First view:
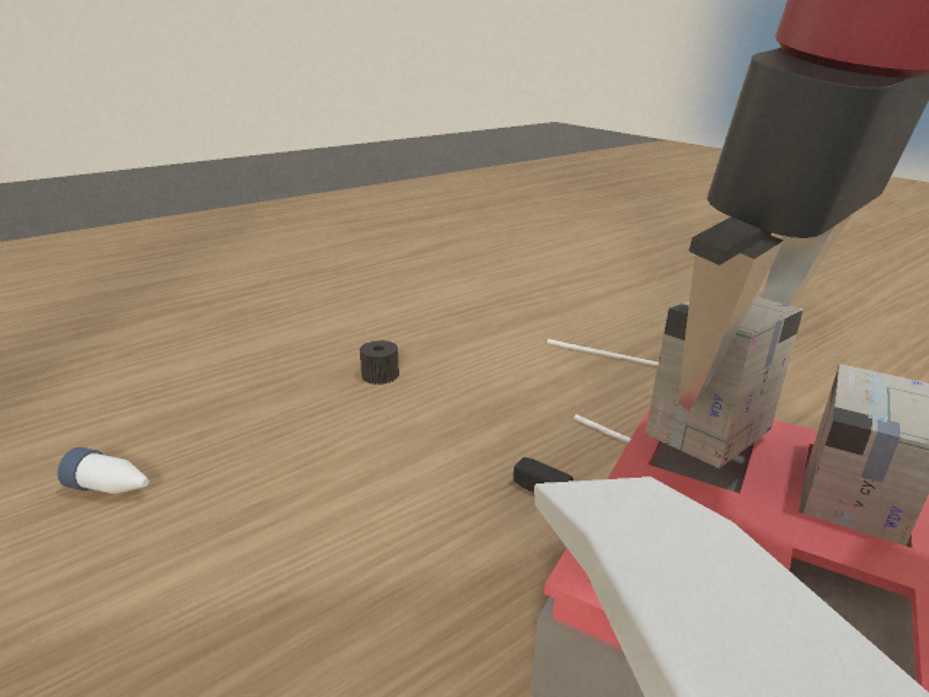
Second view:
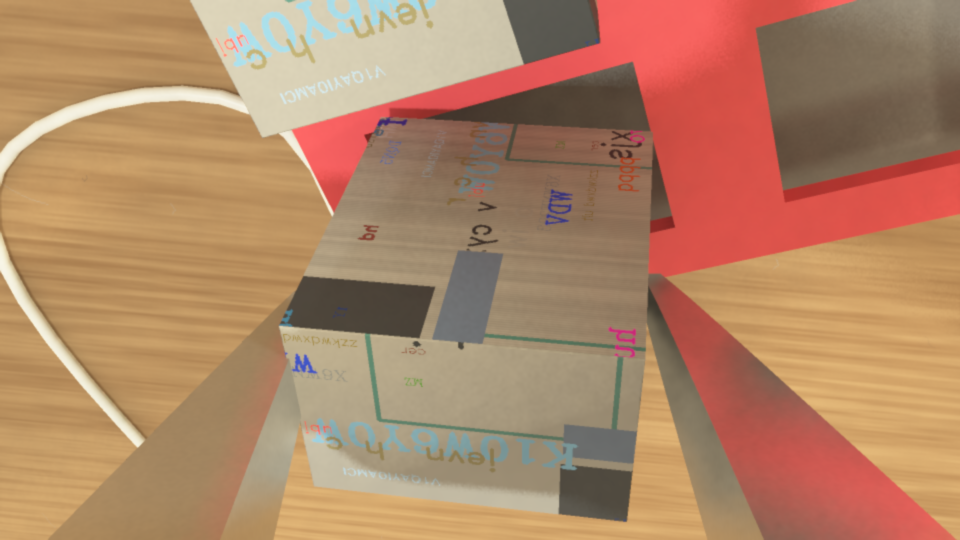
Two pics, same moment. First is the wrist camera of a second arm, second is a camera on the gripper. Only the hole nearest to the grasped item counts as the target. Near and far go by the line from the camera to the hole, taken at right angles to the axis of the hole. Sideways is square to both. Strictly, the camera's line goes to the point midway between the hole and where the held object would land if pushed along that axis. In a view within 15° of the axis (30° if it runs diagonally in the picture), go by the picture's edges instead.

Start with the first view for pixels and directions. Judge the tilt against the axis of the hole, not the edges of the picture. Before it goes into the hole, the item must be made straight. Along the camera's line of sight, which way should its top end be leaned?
Toward the camera

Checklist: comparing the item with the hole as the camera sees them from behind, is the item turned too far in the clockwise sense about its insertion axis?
Yes

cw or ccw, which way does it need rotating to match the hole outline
ccw

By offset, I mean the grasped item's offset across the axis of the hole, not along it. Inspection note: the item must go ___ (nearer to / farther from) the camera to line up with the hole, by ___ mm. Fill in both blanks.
Nearer to, 2 mm

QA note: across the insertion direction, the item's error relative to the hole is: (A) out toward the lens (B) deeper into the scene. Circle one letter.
B
